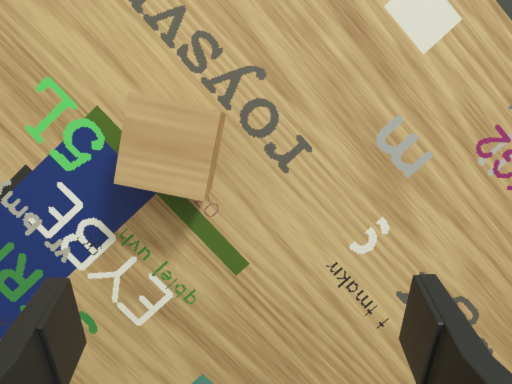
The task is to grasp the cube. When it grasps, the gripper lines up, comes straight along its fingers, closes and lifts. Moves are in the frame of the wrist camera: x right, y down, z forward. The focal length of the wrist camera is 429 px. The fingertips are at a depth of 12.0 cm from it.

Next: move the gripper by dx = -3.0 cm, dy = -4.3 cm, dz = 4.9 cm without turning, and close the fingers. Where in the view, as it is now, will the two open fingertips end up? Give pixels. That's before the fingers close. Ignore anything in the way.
(54, 165) and (286, 164)

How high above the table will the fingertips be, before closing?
2.6 cm

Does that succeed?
Yes.
